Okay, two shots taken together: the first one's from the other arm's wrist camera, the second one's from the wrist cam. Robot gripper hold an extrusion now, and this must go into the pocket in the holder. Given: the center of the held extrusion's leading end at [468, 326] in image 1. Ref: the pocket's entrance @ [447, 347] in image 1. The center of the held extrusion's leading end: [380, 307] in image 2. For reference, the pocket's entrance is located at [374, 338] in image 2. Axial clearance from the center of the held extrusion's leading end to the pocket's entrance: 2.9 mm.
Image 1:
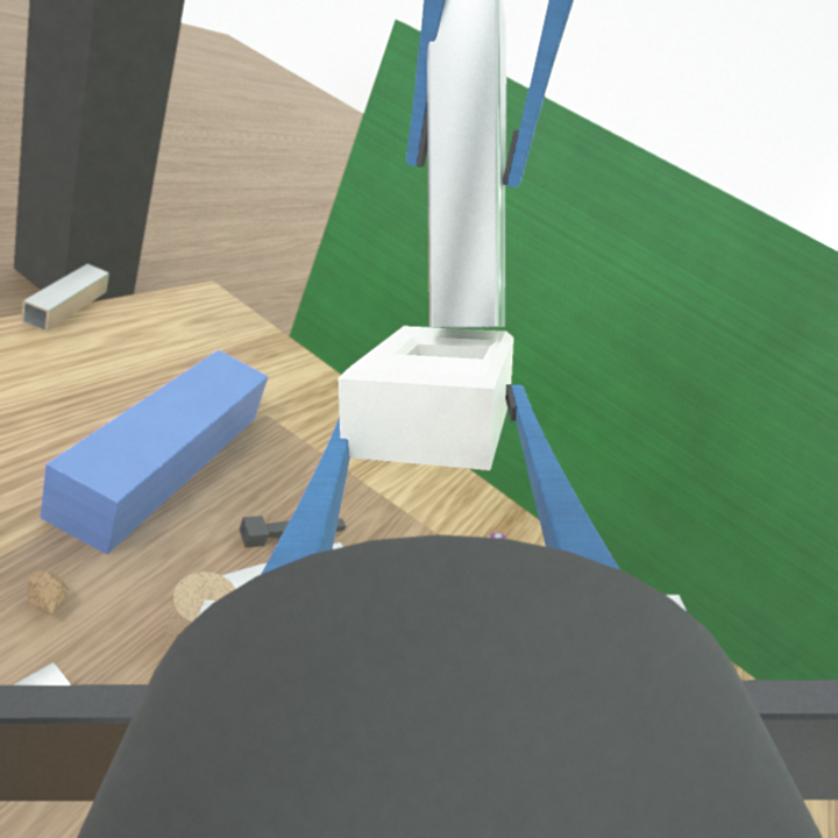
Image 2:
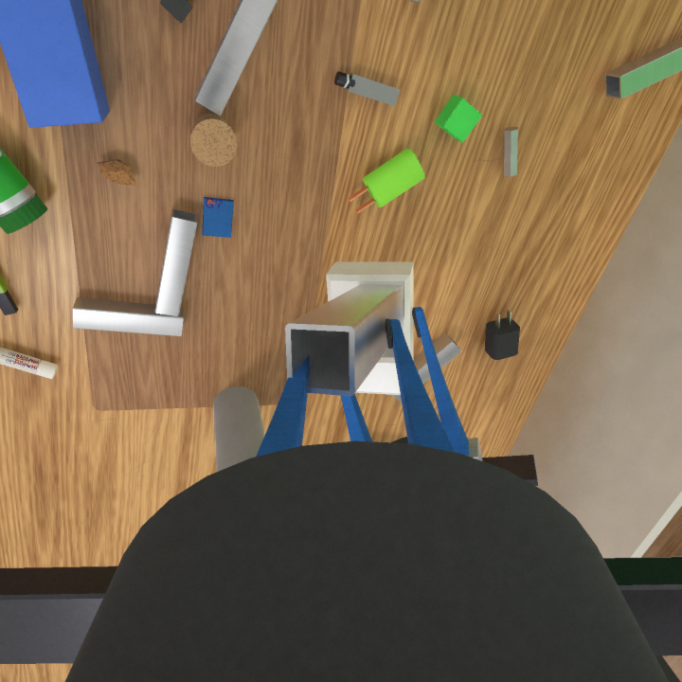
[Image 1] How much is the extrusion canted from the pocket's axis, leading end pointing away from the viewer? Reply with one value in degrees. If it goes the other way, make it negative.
-11
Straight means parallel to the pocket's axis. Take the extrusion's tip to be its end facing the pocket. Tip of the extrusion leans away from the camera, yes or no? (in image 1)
No
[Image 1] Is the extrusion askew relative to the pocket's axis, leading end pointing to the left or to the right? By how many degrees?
2 degrees right
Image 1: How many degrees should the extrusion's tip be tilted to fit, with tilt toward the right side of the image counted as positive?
-2°
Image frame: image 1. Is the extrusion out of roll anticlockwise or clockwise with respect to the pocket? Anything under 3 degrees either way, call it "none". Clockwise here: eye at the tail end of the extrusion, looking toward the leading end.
none
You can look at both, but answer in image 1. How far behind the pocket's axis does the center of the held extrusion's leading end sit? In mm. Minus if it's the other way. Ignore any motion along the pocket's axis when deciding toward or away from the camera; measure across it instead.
15.3
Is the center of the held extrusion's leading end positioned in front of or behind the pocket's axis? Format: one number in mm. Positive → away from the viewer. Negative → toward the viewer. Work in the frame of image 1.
15.3
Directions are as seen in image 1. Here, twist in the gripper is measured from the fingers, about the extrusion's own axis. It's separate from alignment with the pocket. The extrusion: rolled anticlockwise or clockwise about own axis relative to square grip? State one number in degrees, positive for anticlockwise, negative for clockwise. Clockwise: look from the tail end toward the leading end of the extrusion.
-1
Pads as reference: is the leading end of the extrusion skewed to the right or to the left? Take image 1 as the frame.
Right
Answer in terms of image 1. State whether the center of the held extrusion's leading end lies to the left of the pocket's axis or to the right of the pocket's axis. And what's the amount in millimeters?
5.8 mm right
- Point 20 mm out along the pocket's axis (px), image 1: [448, 272]
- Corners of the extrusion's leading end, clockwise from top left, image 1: [428, 326], [499, 325], [505, 326], [441, 327]
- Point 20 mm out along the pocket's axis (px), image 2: [367, 357]
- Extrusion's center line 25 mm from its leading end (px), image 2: [367, 318]
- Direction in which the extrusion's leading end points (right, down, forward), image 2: [0.26, -0.23, 0.94]
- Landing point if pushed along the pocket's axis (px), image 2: [381, 305]
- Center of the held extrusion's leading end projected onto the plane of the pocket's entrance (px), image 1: [468, 336]
